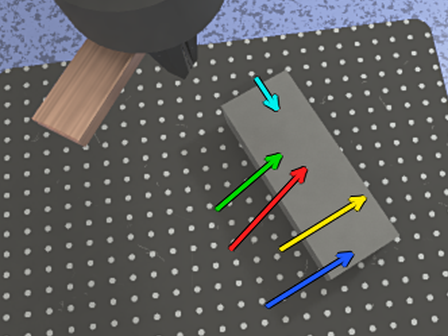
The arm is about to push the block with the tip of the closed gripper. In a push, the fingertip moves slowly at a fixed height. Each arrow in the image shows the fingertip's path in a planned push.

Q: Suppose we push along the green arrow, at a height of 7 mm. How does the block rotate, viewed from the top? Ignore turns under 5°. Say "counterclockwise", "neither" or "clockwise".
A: clockwise
